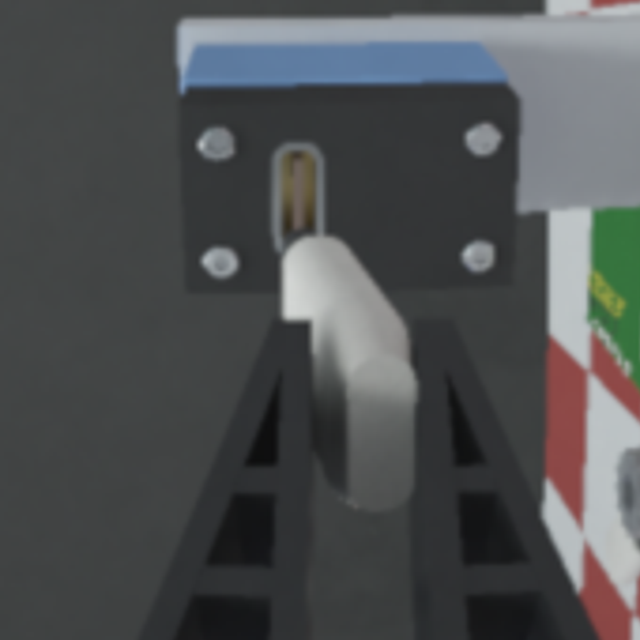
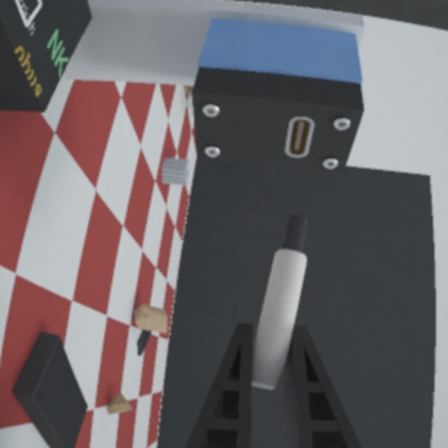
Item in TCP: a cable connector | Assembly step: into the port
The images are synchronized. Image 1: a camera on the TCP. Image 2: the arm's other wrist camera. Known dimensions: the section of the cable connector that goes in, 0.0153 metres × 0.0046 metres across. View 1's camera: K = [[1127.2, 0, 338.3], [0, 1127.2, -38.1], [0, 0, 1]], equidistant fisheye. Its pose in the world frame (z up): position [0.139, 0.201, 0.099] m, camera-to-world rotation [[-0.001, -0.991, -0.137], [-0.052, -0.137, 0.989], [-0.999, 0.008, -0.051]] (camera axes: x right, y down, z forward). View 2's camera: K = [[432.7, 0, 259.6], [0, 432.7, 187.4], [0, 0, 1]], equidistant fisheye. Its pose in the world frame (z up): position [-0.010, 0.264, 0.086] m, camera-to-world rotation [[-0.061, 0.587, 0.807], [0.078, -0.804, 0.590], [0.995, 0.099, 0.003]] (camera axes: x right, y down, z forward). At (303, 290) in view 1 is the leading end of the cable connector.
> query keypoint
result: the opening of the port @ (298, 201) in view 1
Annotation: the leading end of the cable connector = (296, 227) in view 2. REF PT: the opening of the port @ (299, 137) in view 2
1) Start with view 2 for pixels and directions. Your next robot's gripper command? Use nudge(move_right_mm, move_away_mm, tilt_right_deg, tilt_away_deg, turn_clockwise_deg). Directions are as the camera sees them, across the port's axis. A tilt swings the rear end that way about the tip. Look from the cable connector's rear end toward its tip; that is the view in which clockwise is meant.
nudge(0.0, -0.2, 9, -6, 0)
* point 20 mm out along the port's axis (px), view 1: (301, 255)
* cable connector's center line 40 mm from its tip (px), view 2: (262, 382)
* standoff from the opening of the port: 0.031 m
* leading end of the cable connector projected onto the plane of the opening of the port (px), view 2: (299, 138)
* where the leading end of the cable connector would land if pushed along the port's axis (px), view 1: (298, 200)
